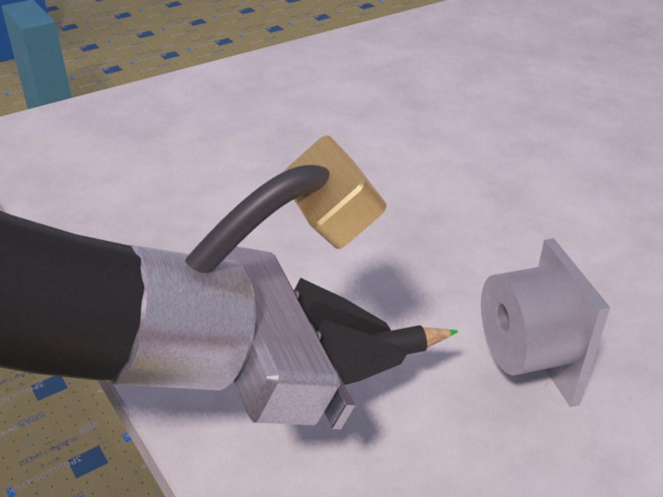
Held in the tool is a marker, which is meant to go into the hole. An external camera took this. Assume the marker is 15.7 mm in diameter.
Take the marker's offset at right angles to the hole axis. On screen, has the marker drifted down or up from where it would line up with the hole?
Down
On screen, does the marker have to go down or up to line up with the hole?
Up
